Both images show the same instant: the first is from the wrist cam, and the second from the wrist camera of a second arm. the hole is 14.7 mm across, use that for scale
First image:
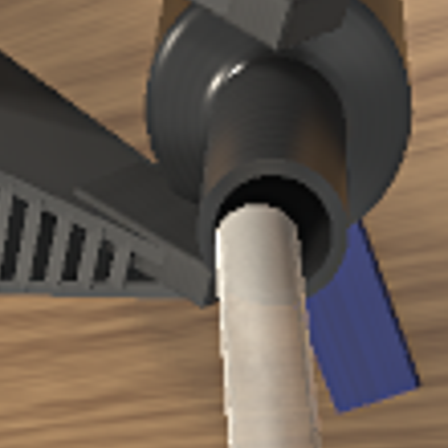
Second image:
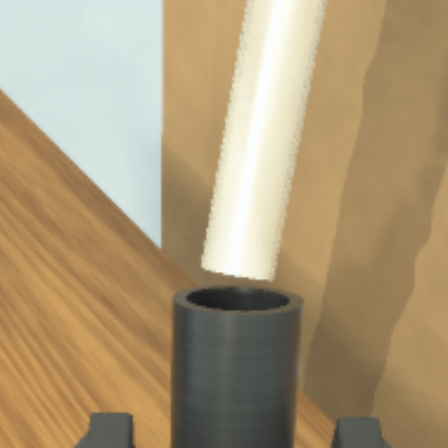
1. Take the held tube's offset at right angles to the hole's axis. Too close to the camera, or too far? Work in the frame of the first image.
Too close.

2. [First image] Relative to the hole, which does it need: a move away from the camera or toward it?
away

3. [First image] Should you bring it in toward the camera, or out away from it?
Out away from it

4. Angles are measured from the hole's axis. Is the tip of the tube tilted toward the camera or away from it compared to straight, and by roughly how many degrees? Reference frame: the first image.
Toward the camera, 10.2°

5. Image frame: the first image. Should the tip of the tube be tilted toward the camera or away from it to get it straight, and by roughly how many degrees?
Away from the camera, 10.2°

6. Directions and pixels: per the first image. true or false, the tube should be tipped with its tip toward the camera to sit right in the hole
false

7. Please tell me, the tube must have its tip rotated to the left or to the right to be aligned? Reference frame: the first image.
To the right.

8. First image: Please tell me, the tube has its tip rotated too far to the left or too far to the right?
Too far to the left.

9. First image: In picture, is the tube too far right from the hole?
No
